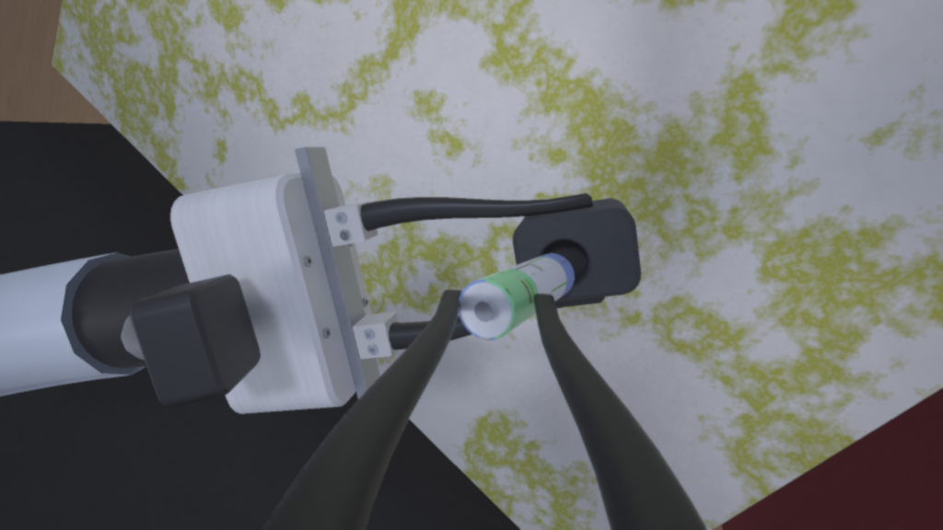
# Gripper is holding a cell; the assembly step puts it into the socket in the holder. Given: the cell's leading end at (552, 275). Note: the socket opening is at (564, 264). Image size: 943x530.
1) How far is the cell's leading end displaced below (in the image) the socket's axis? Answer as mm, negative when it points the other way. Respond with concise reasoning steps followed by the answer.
Tip at (552, 275), socket at (564, 264)
Gap along the axis ≈ 4.2 mm
Pushed straight in, it lands at (553, 272)
Its miss has a component of 9.4 px down in the image
Scale that way ≈ 2.31 px/mm
Offset = 9.4 / 2.31 = 4.1 mm
Answer: 4.1

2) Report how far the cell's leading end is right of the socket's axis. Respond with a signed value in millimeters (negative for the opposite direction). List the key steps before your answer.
Tip at (552, 275), socket at (564, 264)
Gap along the axis ≈ 4.2 mm
Pushed straight in, it lands at (553, 272)
Its miss has a component of 10.4 px left
Scale that way ≈ 2.43 px/mm
Offset = 10.4 / 2.43 = 4.3 mm
Answer: -4.3

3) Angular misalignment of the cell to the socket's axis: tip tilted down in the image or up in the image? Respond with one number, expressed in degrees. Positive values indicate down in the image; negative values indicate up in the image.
5

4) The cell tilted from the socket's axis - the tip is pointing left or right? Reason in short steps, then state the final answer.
Tip at (552, 275)
50 mm back along its center line: (505, 299)
If it were straight, that would be at (543, 317)
The difference has a component of 39.5 px left
At about 3.17 px/mm, that's 39.5 / 3.17 = 12.5 mm
Its back end leans asin(12.5 / 50) = 14° that way, so its tip points right
Answer: Right

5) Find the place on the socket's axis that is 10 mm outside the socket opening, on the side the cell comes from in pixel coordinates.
(563, 270)

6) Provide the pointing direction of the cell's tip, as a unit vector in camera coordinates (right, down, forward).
[0.45, -0.14, 0.88]
